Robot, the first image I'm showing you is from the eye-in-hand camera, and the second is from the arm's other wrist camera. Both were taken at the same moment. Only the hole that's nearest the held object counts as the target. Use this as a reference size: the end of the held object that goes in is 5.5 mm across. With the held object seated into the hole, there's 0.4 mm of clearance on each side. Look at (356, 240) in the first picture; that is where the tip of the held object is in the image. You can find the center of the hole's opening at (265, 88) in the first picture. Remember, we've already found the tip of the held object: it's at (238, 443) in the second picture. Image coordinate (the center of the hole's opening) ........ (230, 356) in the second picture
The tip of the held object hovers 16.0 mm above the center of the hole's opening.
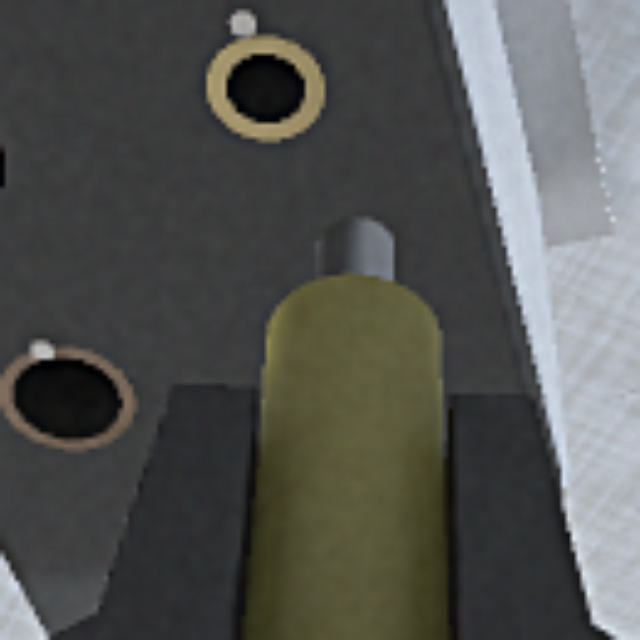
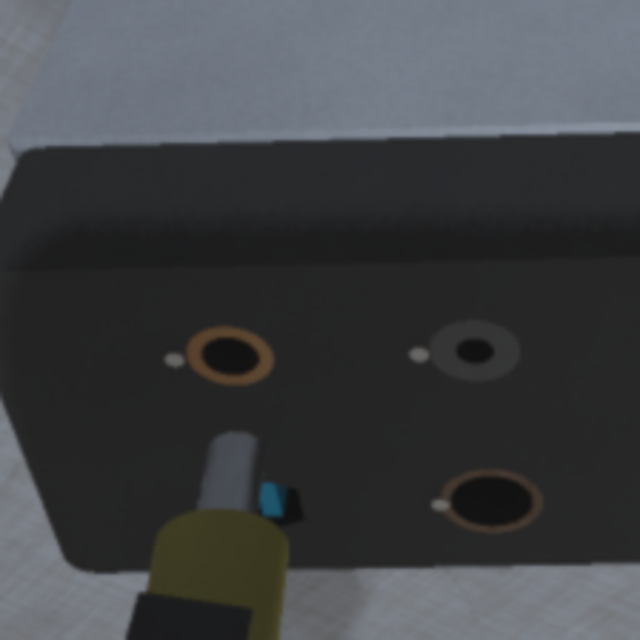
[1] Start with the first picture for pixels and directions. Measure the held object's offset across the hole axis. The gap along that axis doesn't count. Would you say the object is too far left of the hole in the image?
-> No
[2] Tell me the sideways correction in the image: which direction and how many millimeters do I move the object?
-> Left, 8 mm
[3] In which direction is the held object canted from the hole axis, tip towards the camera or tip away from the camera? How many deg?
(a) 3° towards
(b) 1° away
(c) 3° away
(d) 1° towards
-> a
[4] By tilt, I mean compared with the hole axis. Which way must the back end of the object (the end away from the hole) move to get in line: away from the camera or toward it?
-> Toward it
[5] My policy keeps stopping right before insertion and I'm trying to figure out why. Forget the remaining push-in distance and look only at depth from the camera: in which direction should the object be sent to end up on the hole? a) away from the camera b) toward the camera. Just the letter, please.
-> b
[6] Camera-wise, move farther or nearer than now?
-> Nearer
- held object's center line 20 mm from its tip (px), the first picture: (351, 433)
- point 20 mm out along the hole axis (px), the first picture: (248, 233)
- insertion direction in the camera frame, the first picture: [-0.03, -0.64, 0.77]
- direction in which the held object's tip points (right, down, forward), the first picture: [-0.03, -0.68, 0.73]
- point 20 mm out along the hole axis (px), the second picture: (189, 521)
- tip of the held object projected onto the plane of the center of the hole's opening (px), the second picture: (267, 314)
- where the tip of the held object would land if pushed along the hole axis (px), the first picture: (360, 126)
